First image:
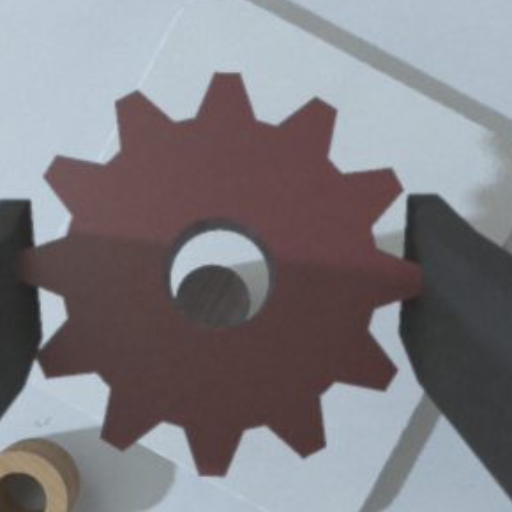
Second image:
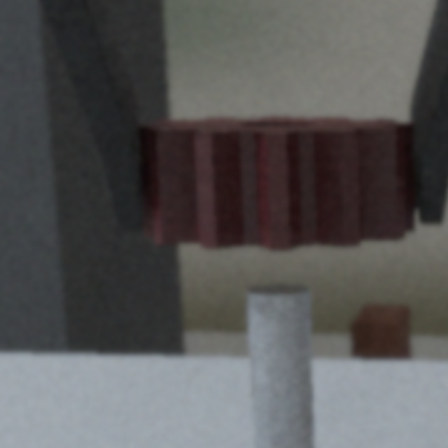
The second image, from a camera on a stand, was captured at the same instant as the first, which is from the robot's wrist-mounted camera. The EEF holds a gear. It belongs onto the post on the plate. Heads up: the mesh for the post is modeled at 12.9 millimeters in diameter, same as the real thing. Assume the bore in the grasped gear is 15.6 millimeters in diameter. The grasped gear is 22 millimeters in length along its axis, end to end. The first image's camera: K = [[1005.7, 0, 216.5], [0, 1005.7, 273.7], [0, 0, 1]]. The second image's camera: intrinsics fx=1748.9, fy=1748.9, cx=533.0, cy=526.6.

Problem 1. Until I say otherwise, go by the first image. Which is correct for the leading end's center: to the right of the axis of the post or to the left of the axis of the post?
Right

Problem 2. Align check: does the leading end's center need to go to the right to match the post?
No

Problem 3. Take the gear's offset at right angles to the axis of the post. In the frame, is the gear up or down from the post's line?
It's up from the line in the frame.

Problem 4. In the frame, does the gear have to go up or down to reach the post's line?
It has to go down in the frame.

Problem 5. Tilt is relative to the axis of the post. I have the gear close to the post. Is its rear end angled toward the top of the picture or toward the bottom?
Top

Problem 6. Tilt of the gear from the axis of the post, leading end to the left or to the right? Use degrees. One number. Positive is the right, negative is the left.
0

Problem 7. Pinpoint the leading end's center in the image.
(219, 279)

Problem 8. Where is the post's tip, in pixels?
(212, 302)

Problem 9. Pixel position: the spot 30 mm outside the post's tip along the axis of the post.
(209, 306)

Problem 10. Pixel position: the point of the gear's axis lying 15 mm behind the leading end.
(219, 275)

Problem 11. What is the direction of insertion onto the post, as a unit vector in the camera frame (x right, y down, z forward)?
[0.01, 0.01, 1.00]

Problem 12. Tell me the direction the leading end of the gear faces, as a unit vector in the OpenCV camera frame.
[0.00, 0.05, 1.00]

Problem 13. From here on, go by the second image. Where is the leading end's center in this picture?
(281, 233)

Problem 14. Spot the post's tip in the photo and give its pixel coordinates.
(278, 289)

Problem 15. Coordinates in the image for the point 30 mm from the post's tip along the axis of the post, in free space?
(271, 142)

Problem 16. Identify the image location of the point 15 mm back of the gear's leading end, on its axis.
(278, 160)

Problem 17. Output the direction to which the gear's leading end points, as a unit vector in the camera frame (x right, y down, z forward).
[0.00, 0.96, 0.28]

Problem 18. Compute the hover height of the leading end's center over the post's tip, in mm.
11.0

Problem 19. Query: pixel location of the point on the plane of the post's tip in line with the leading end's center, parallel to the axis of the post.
(283, 285)

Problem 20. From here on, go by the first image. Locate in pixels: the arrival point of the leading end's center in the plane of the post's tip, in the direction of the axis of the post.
(220, 279)
